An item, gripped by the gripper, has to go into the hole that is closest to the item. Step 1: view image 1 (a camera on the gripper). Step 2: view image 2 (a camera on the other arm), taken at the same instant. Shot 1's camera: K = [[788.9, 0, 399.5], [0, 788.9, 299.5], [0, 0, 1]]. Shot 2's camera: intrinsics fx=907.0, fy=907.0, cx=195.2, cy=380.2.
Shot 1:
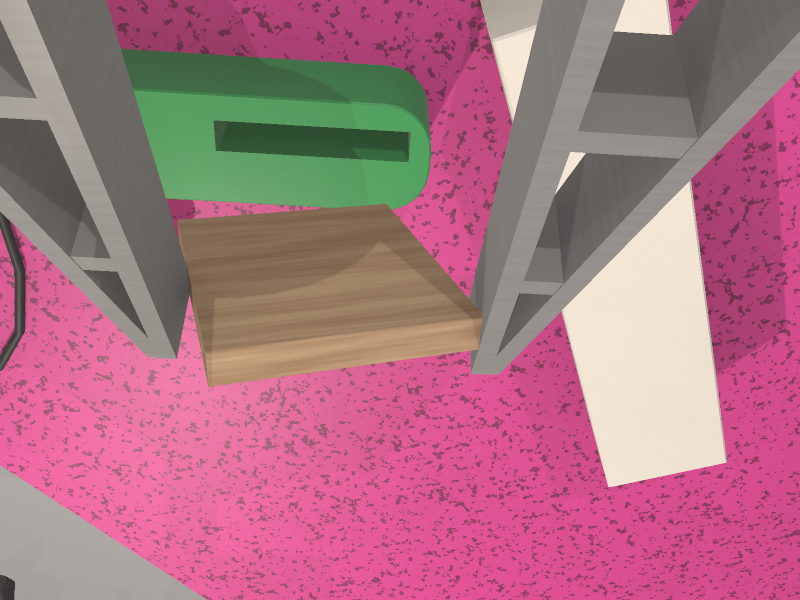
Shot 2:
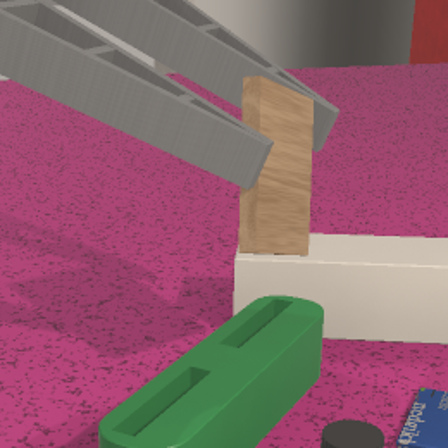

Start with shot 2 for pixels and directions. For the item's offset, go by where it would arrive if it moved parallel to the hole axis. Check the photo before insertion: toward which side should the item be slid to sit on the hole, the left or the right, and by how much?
The left, 5.3 mm
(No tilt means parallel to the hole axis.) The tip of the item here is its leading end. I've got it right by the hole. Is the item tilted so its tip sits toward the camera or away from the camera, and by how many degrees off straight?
Tip toward the camera, 20°
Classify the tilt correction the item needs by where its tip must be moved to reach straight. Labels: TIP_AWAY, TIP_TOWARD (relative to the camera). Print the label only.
TIP_AWAY
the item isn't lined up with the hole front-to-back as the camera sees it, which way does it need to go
back, away from the camera
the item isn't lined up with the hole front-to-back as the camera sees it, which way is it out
forward, toward the camera
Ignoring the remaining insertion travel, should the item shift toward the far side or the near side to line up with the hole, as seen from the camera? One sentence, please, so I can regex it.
It should shift toward the far side.
